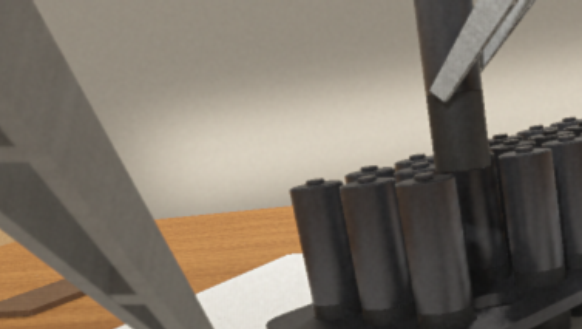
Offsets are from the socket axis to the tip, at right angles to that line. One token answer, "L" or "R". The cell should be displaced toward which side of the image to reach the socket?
R
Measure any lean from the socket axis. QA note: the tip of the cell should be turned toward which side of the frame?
Right
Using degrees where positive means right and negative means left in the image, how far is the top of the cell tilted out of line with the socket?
2°
